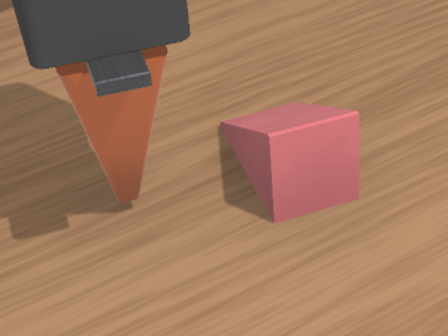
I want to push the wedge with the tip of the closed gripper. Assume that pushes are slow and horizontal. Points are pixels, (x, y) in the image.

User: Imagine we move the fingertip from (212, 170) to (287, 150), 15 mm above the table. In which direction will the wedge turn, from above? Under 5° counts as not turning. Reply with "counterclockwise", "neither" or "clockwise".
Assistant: neither
